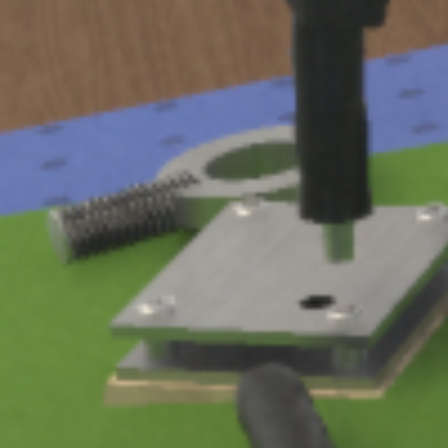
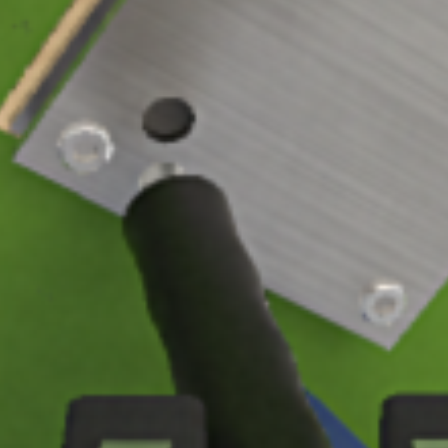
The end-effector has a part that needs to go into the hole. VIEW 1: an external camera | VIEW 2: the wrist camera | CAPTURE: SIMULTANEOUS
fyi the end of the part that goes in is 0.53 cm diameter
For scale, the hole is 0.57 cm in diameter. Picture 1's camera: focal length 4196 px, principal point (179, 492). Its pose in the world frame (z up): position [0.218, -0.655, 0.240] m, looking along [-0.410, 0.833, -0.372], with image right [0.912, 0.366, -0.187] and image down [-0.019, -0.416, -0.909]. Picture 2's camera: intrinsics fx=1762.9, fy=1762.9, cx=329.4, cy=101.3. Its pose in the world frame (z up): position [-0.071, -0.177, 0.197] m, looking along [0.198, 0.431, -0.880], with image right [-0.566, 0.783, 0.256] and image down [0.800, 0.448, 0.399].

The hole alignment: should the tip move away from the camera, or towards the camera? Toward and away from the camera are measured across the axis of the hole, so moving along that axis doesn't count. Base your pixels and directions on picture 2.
towards
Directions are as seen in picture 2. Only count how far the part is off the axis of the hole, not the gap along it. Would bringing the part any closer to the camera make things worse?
No
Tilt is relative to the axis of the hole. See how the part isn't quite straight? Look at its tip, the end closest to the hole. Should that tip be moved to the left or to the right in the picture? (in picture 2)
Right
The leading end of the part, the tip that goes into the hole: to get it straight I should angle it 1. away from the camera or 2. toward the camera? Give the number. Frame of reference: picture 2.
1
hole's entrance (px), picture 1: (317, 302)
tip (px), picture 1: (338, 259)
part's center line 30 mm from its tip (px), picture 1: (328, 63)
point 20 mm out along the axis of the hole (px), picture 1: (304, 178)
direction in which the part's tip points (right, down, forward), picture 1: [0.06, 0.95, 0.32]
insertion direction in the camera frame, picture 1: [0.11, 0.91, 0.40]
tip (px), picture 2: (161, 181)
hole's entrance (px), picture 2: (168, 120)
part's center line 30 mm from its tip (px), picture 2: (230, 364)
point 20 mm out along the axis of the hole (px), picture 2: (195, 216)
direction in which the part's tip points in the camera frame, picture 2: [-0.29, -0.52, 0.81]
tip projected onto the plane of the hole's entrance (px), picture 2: (153, 149)
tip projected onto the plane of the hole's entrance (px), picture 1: (342, 301)
